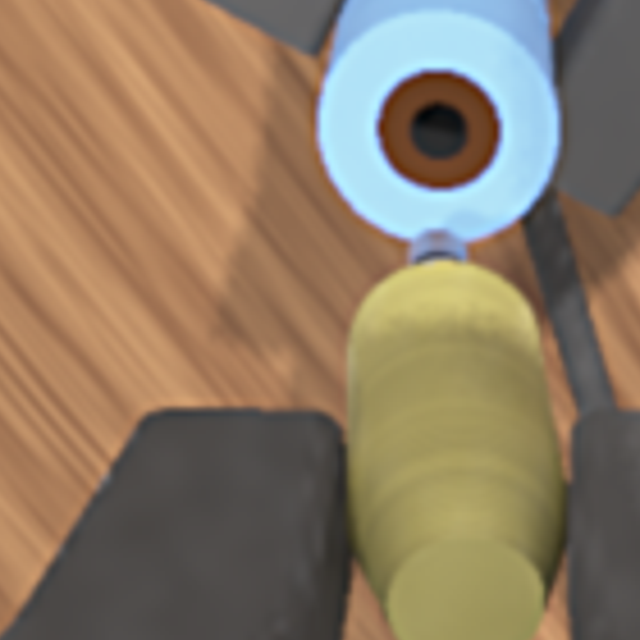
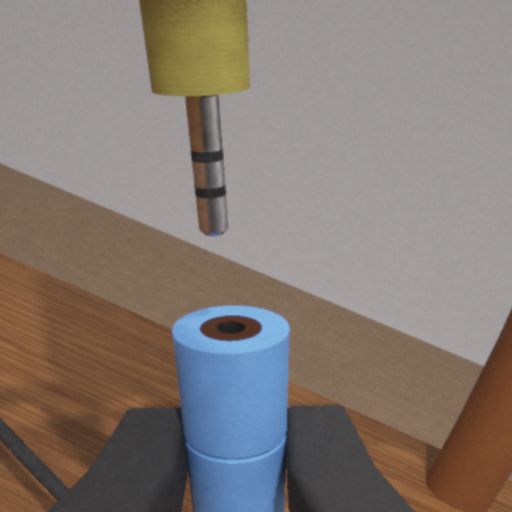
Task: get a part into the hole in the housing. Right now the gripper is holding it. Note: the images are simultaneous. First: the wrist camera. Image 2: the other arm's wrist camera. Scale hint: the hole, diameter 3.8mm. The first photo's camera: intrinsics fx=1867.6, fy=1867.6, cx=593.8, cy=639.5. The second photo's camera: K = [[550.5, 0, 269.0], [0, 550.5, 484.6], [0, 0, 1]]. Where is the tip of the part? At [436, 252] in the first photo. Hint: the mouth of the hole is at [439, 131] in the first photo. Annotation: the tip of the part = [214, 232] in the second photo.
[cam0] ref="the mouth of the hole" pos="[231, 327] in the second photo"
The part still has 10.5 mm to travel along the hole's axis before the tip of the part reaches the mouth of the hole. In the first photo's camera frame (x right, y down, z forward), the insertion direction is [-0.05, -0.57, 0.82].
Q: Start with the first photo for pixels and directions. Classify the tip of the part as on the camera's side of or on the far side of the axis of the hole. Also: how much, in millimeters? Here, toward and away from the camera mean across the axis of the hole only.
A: 3.6 mm to the far side
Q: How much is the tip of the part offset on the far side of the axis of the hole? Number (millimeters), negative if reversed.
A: 3.6
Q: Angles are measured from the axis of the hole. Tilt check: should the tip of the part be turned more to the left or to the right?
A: right
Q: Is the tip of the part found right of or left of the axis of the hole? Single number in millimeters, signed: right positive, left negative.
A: 0.2
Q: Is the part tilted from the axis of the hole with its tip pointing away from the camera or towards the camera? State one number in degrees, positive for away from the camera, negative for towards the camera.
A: 2.0
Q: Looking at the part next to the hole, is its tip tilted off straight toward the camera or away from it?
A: Its tip is tilted off away from the camera.
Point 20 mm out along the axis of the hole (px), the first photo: [432, 261]
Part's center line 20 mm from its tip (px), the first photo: [449, 402]
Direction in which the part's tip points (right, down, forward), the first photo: [-0.10, -0.54, 0.83]
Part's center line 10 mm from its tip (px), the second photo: [205, 134]
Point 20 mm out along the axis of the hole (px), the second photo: [223, 143]
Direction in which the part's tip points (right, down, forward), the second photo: [0.03, 0.74, 0.67]
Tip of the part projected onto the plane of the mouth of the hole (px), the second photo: [219, 318]
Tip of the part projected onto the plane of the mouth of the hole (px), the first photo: [439, 186]
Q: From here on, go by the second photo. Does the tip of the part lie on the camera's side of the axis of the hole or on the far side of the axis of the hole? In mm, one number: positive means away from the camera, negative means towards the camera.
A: 3.3
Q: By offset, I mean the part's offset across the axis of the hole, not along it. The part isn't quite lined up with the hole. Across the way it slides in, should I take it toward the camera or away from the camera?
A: toward
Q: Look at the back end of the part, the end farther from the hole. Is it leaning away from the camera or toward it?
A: Toward it
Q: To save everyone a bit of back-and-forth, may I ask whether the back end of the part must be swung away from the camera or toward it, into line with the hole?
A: Away
